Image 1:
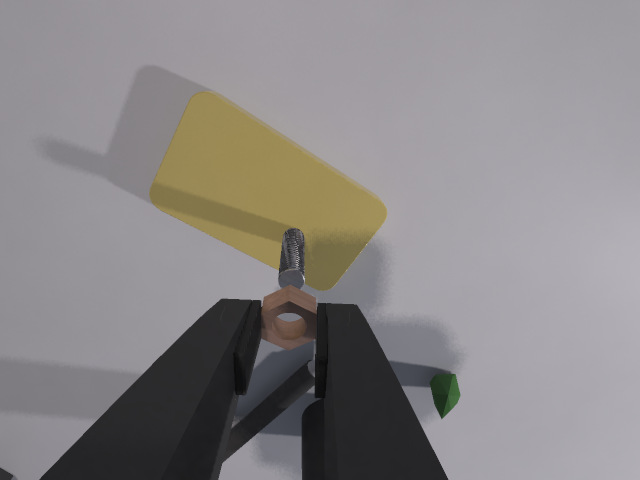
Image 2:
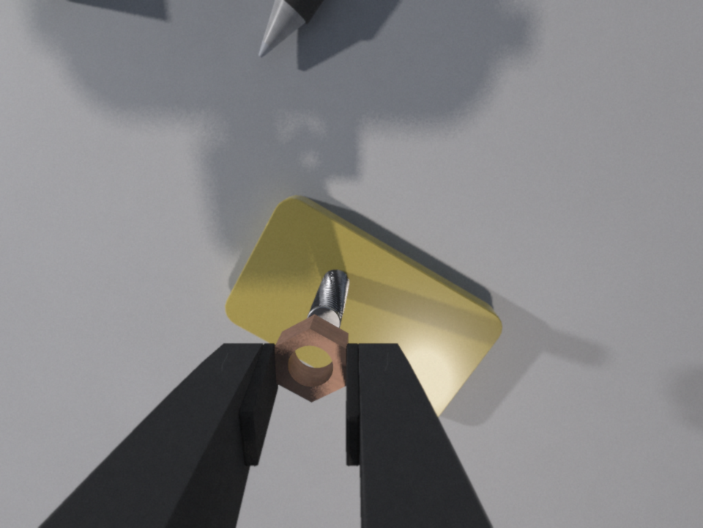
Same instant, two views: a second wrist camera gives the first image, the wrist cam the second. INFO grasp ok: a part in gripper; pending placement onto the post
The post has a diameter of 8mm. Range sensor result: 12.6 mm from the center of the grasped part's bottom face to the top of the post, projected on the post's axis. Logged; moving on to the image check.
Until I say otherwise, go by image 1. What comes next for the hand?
It's lined up and straight, so guide it straight on.
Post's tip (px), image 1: [291, 281]
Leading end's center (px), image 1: [289, 308]
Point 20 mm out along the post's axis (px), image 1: [288, 328]
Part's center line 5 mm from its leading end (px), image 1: [289, 321]
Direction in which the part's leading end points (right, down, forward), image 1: [-0.05, -0.44, 0.90]
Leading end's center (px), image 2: [315, 349]
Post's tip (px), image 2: [323, 322]
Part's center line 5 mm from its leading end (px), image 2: [312, 361]
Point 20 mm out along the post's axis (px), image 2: [310, 367]
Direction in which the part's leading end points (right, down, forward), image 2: [0.05, -0.27, 0.96]
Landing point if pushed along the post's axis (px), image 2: [323, 322]
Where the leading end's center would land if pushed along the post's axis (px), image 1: [291, 281]
